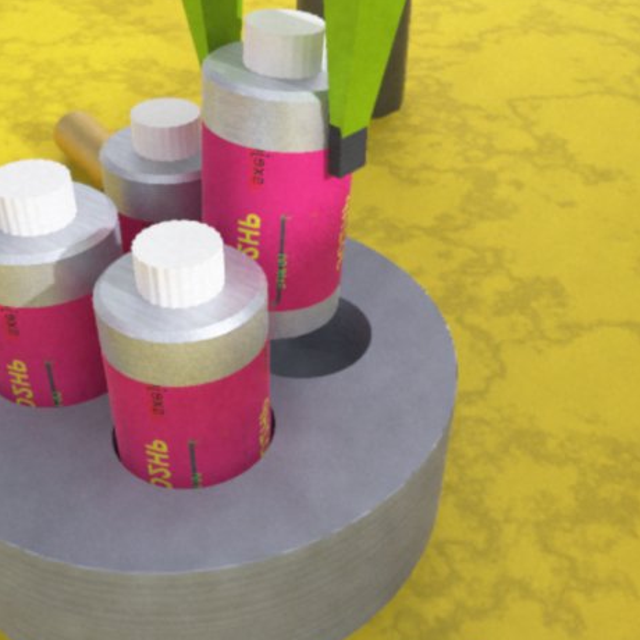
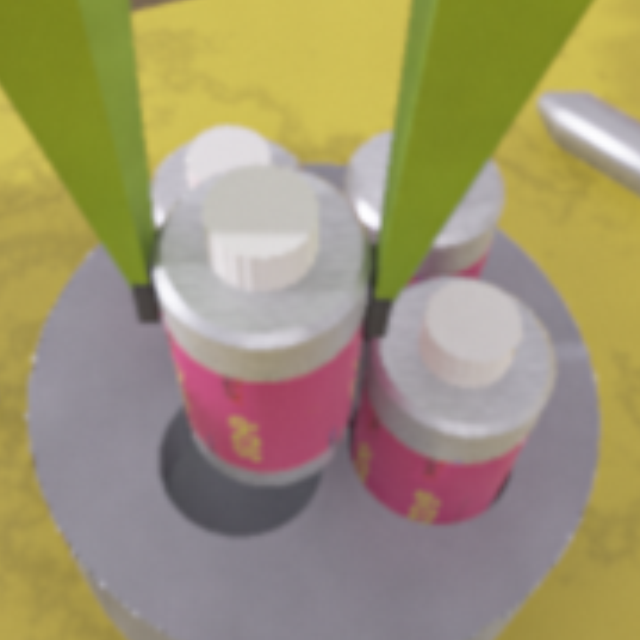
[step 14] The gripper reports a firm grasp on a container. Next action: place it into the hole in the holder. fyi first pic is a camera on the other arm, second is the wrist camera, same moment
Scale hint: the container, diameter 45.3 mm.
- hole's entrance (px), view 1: (302, 331)
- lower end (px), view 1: (270, 301)
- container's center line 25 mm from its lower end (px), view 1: (273, 237)
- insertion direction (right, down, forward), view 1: [-0.05, 0.80, 0.59]
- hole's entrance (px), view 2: (241, 454)
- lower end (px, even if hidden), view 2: (269, 409)
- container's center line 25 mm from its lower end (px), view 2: (267, 370)
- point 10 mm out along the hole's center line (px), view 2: (241, 439)
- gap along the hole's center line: 1.3 cm
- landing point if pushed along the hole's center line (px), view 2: (269, 431)
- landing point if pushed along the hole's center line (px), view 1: (270, 332)
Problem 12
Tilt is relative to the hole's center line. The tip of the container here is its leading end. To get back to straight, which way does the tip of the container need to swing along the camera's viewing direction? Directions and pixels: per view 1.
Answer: Away from the camera
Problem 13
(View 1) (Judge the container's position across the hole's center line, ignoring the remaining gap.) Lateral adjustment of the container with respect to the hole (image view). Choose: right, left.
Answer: Right
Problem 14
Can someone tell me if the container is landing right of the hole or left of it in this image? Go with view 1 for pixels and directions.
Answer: It's landing left of it.
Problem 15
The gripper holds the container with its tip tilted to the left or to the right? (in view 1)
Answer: The tip is tilted to the left.
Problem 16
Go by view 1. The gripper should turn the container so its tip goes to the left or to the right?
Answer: So the tip goes to the right.
